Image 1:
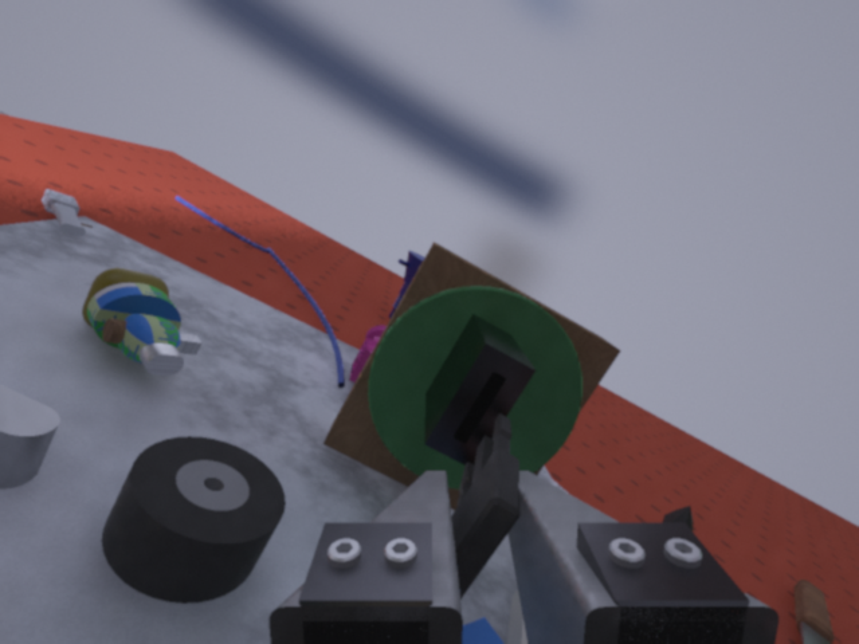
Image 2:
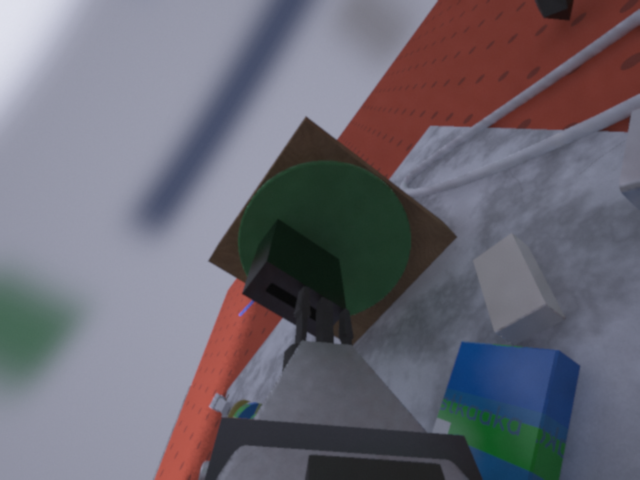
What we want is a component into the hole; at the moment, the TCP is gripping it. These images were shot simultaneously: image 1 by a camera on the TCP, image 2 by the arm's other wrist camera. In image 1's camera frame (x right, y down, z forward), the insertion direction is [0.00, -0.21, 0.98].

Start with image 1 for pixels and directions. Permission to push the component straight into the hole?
No. Tilt the component's back end 9° right and 3° away from the camera, pivoting on its leading end. Move the component 1.2 cm towards the camera. Then push it straight in.
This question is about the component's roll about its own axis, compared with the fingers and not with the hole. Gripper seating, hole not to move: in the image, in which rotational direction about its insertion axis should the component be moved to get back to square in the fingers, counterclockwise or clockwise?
Counterclockwise
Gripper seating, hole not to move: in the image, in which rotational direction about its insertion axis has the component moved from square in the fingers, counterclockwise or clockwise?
Clockwise
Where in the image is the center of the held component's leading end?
[487, 444]
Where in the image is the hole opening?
[479, 408]
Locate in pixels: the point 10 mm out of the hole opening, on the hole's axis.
[482, 421]
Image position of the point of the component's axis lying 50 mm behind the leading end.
[474, 546]
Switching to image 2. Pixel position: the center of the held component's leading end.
[324, 301]
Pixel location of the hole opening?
[294, 302]
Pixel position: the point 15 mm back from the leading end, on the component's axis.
[324, 330]
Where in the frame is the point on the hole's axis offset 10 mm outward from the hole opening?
[293, 317]
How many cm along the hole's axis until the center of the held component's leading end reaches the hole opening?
0.1 cm
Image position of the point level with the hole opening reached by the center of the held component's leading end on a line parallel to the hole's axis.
[324, 300]
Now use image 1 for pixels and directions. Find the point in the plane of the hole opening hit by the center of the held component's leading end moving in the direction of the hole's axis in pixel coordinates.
[486, 442]
